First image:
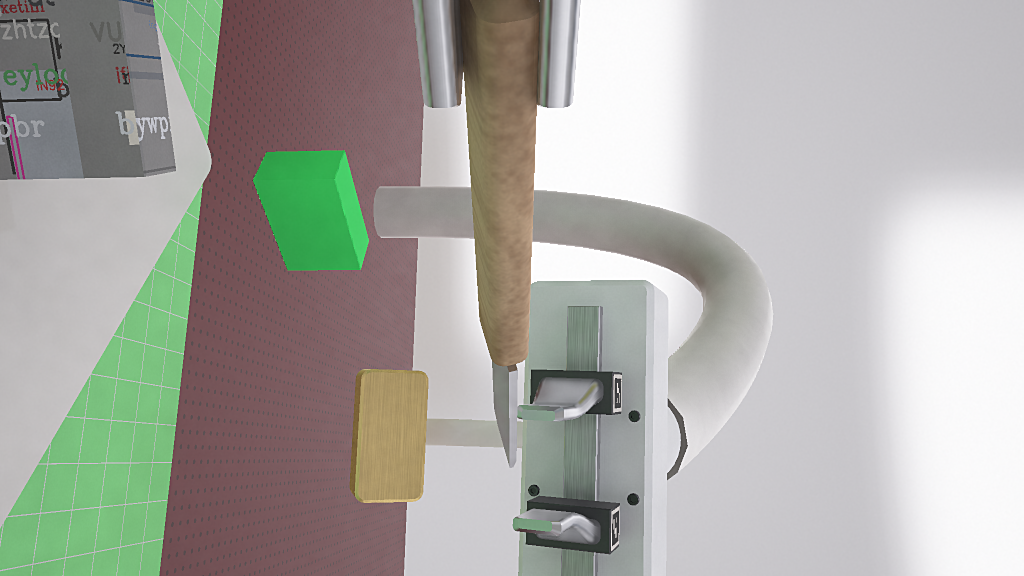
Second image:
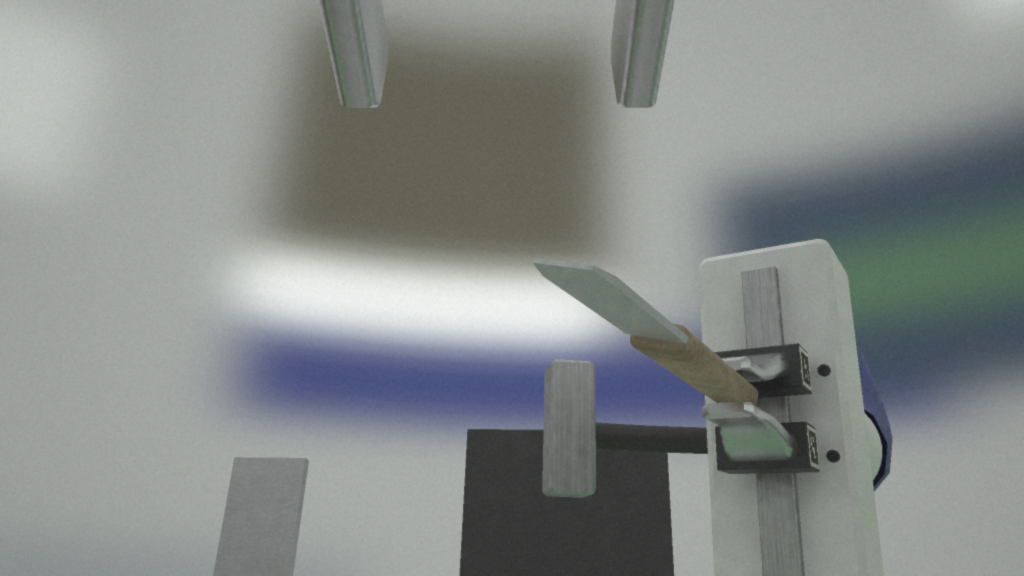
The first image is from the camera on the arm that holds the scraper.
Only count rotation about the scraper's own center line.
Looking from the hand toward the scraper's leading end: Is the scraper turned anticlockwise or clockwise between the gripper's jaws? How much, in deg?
Anticlockwise, 15 degrees
